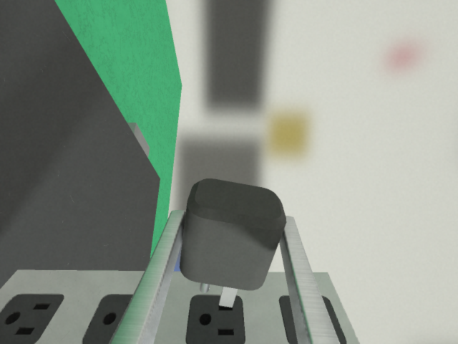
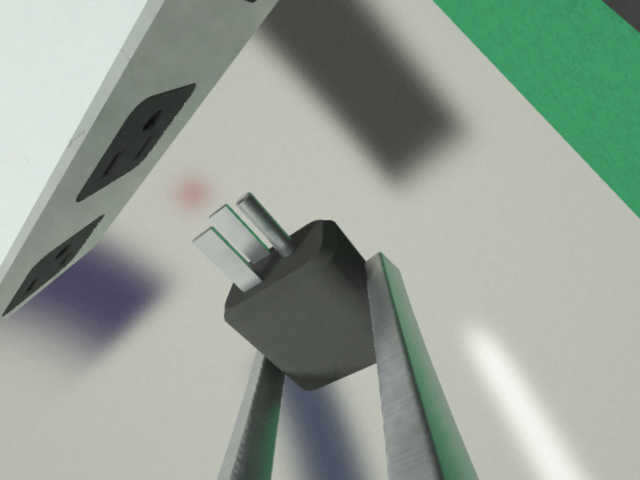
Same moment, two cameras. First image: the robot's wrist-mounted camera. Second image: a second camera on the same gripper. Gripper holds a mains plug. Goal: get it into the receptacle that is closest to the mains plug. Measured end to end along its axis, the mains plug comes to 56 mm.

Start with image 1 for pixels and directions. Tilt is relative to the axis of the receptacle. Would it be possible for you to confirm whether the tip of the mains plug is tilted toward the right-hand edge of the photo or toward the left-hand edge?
It is tilted toward the left-hand edge.

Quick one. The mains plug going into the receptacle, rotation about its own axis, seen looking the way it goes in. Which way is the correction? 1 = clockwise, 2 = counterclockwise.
2
